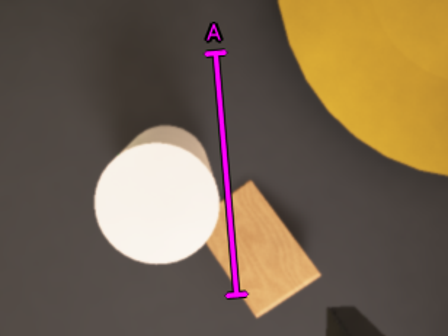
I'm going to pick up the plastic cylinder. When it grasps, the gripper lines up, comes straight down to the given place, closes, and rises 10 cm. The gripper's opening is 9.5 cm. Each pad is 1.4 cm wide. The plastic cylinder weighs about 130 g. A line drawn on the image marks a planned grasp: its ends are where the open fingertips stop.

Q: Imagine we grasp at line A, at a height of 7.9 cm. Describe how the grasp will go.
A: It slips out as the fingers close.
